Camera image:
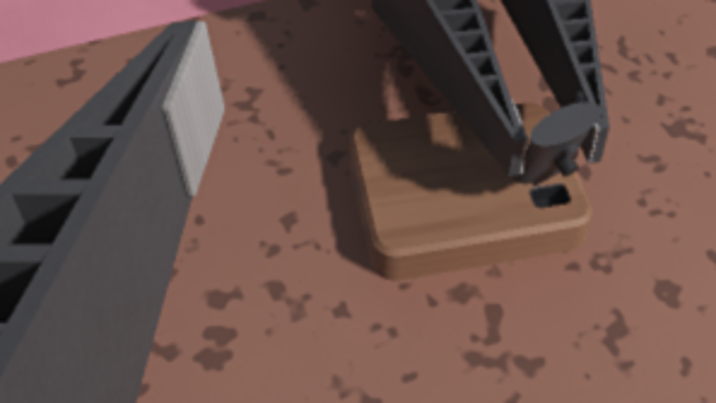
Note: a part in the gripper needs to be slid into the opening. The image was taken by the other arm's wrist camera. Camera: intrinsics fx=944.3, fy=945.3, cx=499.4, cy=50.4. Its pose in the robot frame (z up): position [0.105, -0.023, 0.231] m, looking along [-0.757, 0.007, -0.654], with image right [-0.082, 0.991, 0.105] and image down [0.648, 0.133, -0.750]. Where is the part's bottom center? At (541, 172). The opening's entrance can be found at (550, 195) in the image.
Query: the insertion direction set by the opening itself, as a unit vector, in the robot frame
[0.00, 0.00, -1.00]
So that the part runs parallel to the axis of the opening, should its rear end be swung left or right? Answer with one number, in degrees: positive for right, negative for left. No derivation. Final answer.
-8
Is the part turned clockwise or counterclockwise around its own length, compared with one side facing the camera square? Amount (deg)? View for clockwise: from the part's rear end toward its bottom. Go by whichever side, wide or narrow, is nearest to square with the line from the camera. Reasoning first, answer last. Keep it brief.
Across its bottom, its midline runs from (536, 164) to (546, 180)
Square to the camera, that would run from (532, 167) to (550, 176)
So it's rolled about 32° clockwise
Answer: Clockwise, 32°
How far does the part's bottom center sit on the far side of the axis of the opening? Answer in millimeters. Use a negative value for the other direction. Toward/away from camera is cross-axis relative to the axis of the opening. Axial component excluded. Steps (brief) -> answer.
Bottom at (541, 172), opening at (550, 195)
Gap along the axis ≈ 11.8 mm
Pushed straight in, it lands at (536, 198)
Its miss has a component of 5.7 px towards the camera
Scale that way ≈ 2.53 px/mm
Offset = 5.7 / 2.53 = 2.3 mm
Answer: -2.3
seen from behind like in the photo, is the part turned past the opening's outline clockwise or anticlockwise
anticlockwise
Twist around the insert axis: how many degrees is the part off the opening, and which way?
18°, counterclockwise
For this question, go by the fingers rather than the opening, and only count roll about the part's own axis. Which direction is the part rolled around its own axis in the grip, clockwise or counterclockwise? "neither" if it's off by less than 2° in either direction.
Counterclockwise
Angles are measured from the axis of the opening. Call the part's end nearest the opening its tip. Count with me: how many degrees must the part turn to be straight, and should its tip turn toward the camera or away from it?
14 degrees, toward the camera.
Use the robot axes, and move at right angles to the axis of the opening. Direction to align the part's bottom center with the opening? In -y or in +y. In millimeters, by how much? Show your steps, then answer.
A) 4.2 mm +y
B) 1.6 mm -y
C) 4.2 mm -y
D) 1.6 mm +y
Move right ≈ 4.0 mm, along [0.11, 0.99, 0.00]
Move away from the camera ≈ 2.3 mm, along [-0.99, 0.11, 0.00]
y: 4.0 × 0.99 + 2.3 × 0.11 = 4.2 mm
Answer: A
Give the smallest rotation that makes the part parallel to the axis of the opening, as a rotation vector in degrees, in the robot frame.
[6, -15, 0]
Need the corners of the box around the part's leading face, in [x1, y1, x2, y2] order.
[523, 157, 559, 187]
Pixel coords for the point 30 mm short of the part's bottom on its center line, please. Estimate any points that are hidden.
(566, 123)
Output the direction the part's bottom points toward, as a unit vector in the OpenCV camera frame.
[-0.19, 0.54, 0.82]
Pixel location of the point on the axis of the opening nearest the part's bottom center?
(555, 169)
